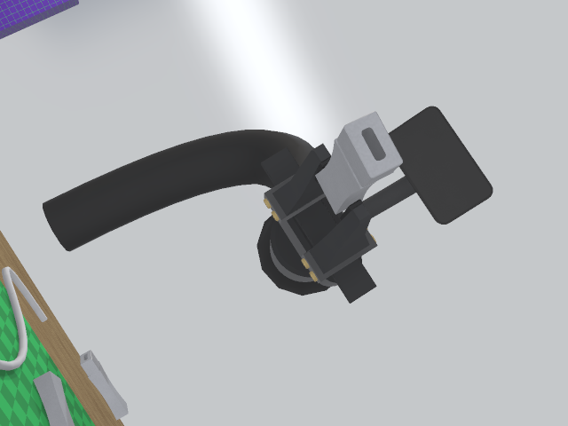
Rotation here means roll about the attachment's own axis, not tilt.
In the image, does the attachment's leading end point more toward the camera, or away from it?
toward

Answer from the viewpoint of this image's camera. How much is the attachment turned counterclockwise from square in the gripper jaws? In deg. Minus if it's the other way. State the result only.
-5

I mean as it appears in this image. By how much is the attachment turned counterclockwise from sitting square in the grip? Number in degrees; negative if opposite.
-5

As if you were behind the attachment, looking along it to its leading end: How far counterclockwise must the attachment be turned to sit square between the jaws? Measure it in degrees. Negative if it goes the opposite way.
-5

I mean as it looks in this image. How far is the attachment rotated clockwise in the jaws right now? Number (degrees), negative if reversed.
5
